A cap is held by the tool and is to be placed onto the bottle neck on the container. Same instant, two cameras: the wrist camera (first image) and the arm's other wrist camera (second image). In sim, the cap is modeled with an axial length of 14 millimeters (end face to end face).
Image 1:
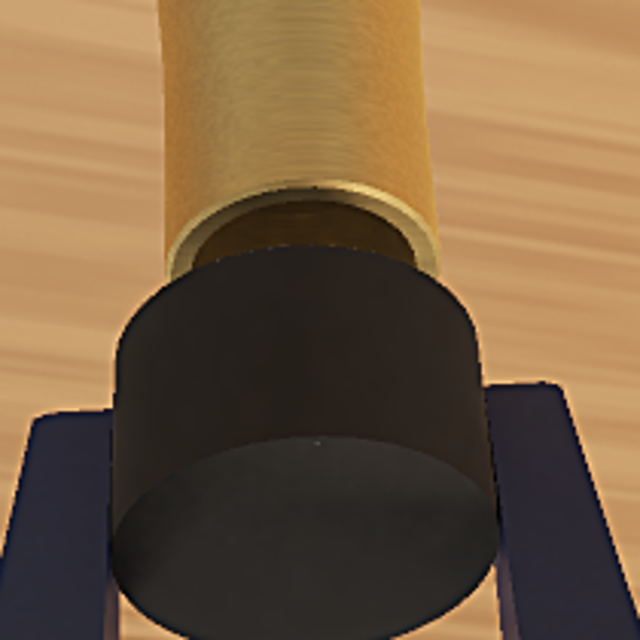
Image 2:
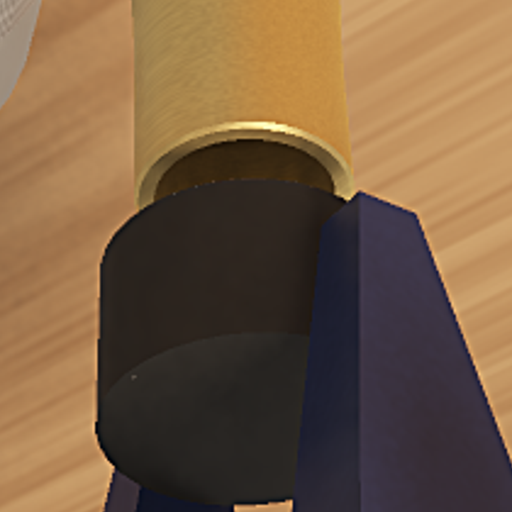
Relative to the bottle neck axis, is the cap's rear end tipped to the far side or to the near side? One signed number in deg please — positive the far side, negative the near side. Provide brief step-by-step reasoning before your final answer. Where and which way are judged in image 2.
If it were straight, the cap would be seen about 53° from end-on
It's seen about 53° from end-on
Its rear end leans 53 - 53 = 0°
=> 0

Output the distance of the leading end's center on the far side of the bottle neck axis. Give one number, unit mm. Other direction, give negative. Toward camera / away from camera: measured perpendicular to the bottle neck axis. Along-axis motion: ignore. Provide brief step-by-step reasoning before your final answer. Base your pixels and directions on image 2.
Image 2: leading end at (246, 269), bottle neck at (245, 198)
Image 1: leading end at (298, 359), bottle neck at (304, 275)
Let g be the gap along the axis, d the offset away from image 2's camera, and s the offset to the right in image 2
s ≈ -0.1 mm
In image 2 it looks 5.4 mm out along the axis: 0.77 g + 0.64 d = 5.4
In image 1 it looks -0.7 mm across the axis (right is positive): -0.83 d + 0.56 s = -0.7
Solving: g = 6.4 mm, d = 0.8 mm
=> 0.8

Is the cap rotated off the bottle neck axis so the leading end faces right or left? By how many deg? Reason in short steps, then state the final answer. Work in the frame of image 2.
Leading end at (246, 269)
10 mm back along its center line: (250, 378)
If it were straight, that would be at (251, 378)
The difference has a component of 0.4 px left
At about 13.77 px/mm, that's 0.4 / 13.77 = 0.0 mm
Its rear end leans asin(0.0 / 10) = 0° that way
=> 0°
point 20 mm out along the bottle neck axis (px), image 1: (318, 545)
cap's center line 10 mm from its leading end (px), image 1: (304, 496)
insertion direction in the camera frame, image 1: [-0.11, -0.70, 0.71]
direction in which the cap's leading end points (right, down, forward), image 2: [-0.10, -0.70, 0.71]
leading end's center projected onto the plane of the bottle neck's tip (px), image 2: (243, 204)
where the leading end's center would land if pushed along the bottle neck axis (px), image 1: (294, 278)
